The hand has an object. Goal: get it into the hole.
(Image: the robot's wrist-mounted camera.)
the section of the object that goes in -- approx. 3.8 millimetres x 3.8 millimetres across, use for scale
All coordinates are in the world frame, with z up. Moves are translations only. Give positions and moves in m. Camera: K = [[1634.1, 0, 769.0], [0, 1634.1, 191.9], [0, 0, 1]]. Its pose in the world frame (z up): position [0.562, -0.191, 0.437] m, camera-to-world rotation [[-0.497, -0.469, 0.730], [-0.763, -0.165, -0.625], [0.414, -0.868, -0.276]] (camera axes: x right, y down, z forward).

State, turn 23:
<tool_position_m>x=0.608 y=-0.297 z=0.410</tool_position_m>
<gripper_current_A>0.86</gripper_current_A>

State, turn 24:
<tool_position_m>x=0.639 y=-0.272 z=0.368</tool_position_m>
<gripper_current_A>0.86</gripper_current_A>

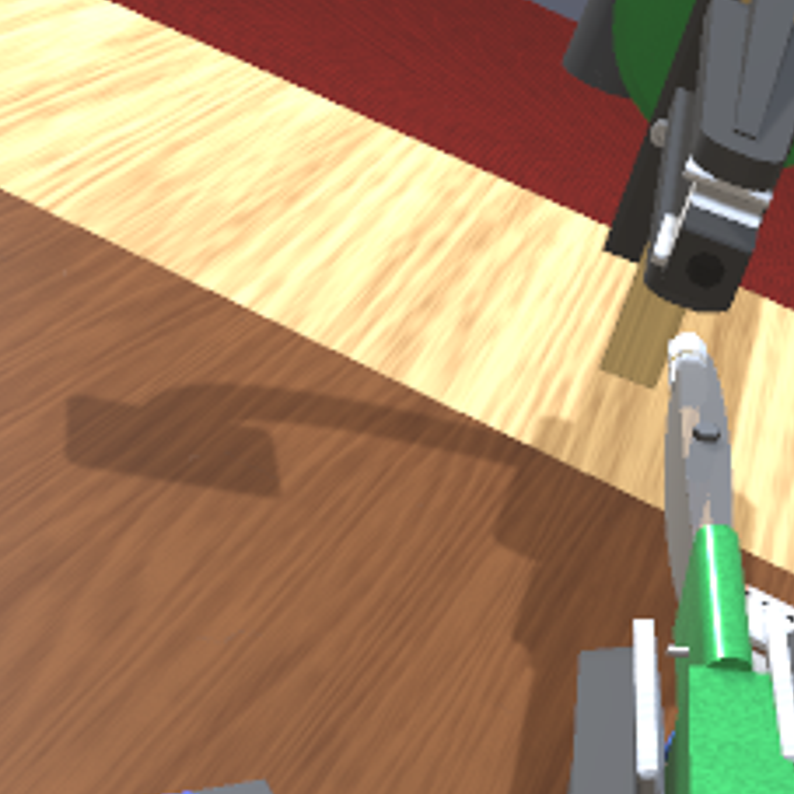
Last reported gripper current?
0.86 A
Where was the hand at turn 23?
x=0.608 y=-0.297 z=0.410
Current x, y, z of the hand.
x=0.639 y=-0.272 z=0.368
